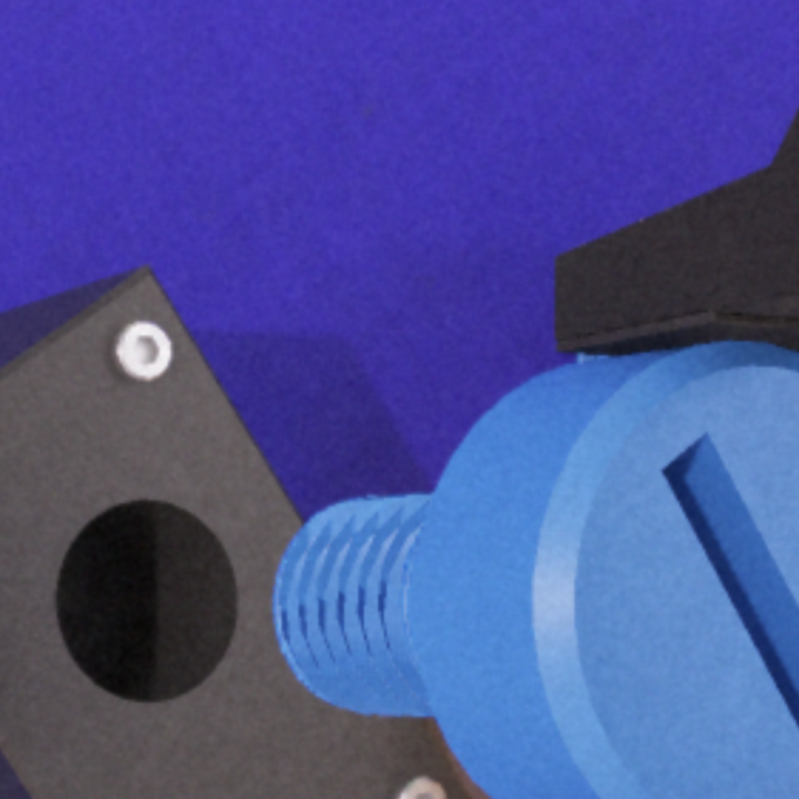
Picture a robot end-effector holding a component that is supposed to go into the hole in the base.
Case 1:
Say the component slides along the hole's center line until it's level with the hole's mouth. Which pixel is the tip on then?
(163, 614)
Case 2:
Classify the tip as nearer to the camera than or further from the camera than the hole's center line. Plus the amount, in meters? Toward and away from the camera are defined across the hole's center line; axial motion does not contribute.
0.0014 m further
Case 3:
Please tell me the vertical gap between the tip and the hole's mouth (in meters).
0.0321
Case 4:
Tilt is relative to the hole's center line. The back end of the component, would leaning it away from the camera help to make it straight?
No
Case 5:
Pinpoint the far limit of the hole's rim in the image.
(237, 596)
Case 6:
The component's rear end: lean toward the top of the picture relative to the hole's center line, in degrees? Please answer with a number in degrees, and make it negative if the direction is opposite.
-1
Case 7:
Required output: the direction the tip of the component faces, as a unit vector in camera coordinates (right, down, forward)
[-0.45, -0.02, 0.89]
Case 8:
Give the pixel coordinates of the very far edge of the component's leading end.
(443, 600)
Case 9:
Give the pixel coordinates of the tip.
(361, 605)
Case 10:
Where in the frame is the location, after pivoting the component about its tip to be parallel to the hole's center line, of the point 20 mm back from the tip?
(519, 597)
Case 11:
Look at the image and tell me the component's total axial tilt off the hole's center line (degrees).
2
